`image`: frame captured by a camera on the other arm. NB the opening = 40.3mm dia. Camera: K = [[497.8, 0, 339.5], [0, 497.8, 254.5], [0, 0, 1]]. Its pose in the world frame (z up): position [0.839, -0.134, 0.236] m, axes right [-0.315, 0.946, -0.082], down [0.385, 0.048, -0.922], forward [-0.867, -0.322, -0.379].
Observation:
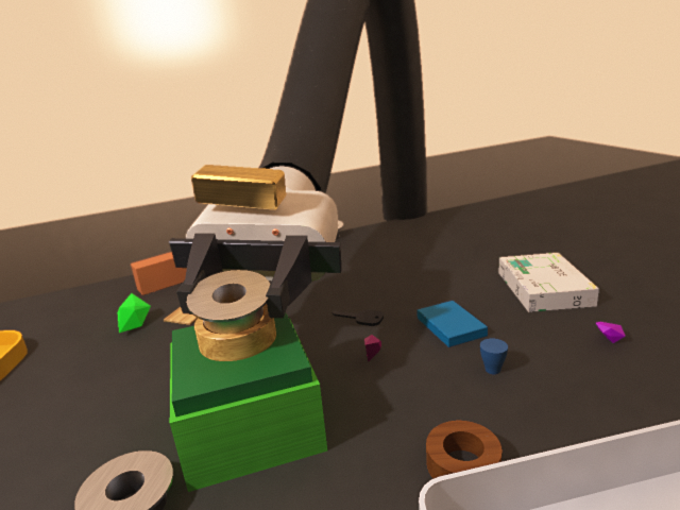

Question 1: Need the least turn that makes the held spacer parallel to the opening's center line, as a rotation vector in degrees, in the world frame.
[5, -8, 0]
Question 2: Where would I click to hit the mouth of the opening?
[234, 317]
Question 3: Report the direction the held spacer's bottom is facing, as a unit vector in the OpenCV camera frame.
[0.05, 0.85, 0.53]
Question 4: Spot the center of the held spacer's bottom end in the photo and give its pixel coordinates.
[233, 314]
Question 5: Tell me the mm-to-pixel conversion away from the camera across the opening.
0.7
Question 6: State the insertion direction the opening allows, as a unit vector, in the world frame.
[0.00, 0.00, -1.00]
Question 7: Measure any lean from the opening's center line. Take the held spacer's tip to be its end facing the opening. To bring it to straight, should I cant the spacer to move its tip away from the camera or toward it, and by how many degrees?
Tip toward the camera, 10°
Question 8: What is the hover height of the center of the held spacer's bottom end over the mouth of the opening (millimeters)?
3 mm
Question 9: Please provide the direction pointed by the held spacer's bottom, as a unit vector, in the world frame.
[-0.15, -0.08, -0.99]
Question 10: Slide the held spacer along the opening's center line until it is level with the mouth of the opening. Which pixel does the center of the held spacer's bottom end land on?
[234, 318]
